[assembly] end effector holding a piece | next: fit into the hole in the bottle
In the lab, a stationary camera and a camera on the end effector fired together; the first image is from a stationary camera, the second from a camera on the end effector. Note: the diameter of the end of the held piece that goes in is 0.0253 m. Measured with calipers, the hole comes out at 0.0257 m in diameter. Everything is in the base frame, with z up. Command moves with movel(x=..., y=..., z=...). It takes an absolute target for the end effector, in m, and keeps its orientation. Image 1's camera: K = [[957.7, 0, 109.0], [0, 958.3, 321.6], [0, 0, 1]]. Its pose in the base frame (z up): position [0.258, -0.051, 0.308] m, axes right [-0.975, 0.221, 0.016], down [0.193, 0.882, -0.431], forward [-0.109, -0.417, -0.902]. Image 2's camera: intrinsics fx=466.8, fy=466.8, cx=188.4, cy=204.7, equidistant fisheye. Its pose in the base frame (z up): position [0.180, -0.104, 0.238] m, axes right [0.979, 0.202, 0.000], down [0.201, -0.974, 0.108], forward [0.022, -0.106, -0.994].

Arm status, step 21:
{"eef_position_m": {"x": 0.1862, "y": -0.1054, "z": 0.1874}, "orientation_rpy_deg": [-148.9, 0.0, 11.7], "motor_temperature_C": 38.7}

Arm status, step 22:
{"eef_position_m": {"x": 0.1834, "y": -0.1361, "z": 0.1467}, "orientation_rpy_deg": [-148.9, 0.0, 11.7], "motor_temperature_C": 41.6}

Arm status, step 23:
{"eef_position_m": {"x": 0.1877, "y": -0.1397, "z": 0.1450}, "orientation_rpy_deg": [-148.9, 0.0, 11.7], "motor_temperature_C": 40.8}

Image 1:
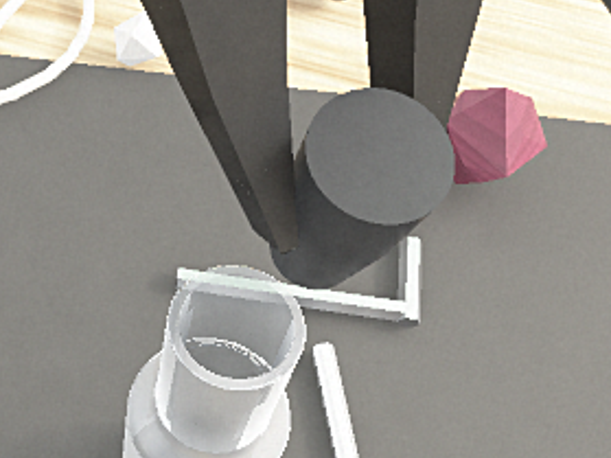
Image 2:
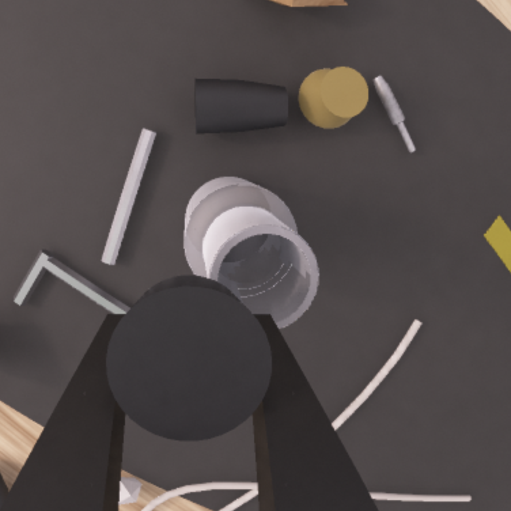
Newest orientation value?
[-148.9, 0.0, 11.7]

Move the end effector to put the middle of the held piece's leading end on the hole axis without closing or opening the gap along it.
movel(x=0.2067, y=-0.1296, z=0.1450)

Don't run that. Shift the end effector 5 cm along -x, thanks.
movel(x=0.1377, y=-0.1397, z=0.1450)
